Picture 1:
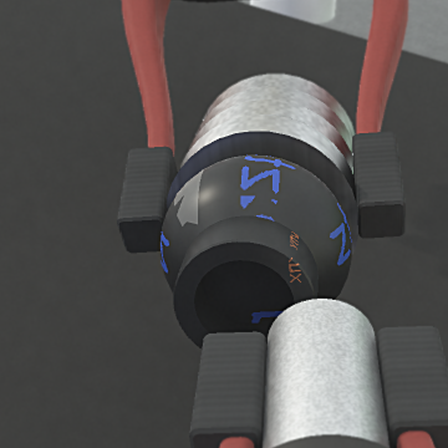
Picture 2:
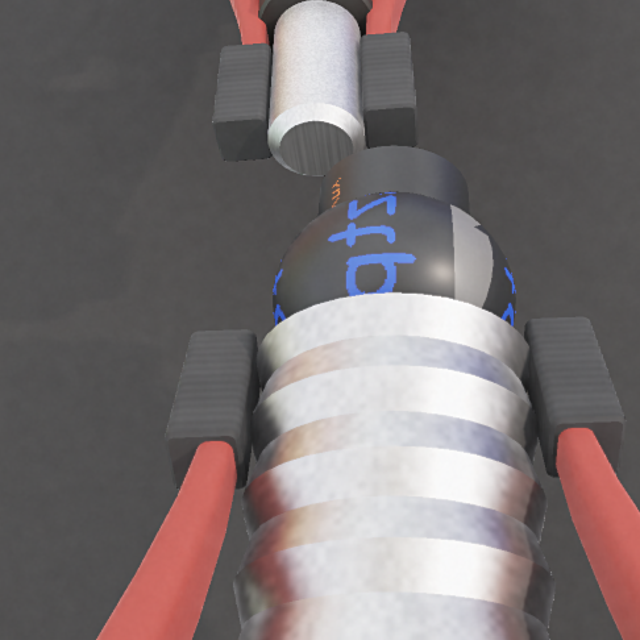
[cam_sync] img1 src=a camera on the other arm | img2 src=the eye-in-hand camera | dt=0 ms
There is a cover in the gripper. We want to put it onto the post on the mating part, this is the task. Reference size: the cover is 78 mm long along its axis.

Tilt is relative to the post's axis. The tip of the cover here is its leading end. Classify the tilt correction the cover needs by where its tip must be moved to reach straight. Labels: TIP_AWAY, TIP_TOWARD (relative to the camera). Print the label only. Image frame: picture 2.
TIP_AWAY
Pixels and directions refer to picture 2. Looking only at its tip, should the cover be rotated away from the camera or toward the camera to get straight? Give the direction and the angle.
Away from the camera, 4.8°
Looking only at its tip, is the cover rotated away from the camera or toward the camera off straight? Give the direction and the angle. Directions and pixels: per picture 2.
Toward the camera, 4.8°
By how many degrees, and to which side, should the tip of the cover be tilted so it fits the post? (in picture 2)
2.8° to the left
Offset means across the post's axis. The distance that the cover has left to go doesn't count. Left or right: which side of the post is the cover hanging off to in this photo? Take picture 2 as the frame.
right
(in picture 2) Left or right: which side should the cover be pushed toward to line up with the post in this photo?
left
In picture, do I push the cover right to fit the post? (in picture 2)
No
